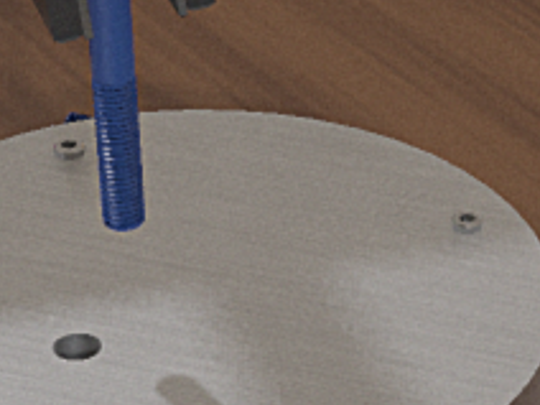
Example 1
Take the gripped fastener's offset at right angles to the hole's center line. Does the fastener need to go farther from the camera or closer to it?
Farther from the camera, by 2.0 mm.
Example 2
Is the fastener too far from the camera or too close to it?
Too close to the camera, by 2.0 mm.
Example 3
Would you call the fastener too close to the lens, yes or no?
Yes
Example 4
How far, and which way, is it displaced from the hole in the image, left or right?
6.2 mm right
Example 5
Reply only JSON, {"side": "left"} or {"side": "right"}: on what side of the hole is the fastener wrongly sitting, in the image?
{"side": "right"}
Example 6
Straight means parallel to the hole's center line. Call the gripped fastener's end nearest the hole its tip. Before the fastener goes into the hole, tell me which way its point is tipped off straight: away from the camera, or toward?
Away
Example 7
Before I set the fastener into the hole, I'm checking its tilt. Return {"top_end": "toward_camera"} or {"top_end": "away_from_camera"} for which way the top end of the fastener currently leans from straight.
{"top_end": "toward_camera"}
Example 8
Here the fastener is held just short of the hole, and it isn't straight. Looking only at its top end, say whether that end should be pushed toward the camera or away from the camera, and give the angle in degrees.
Away from the camera, 4°
